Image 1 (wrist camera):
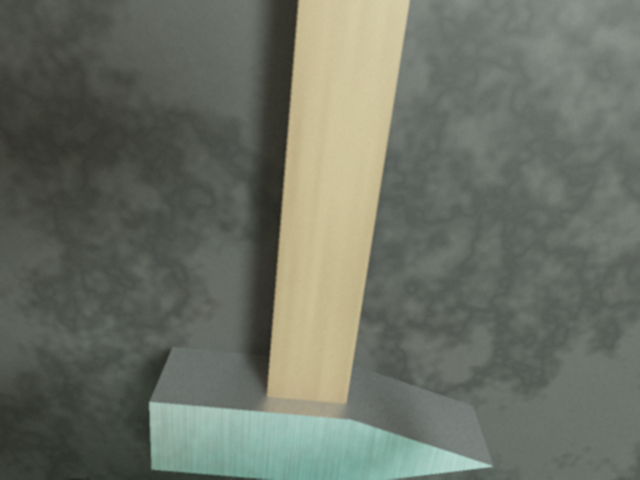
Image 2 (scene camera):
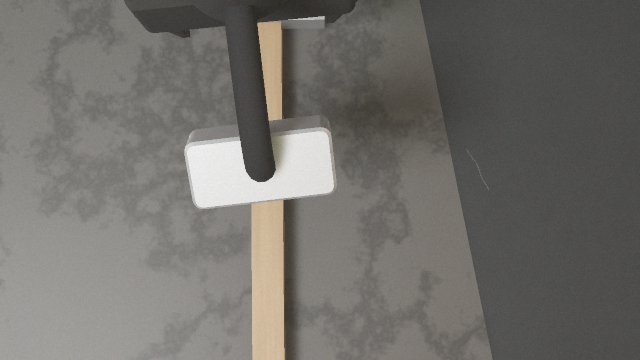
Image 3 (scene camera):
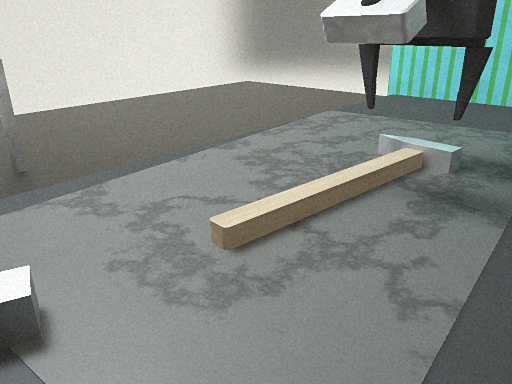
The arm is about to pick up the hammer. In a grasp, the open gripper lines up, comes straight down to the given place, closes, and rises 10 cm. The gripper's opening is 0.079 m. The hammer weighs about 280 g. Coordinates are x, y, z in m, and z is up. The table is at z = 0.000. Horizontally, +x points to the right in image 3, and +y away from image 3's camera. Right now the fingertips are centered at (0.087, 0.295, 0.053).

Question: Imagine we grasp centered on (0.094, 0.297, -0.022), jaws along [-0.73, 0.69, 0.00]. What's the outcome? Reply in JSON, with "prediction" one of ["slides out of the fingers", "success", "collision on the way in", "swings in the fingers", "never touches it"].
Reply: {"prediction": "collision on the way in"}
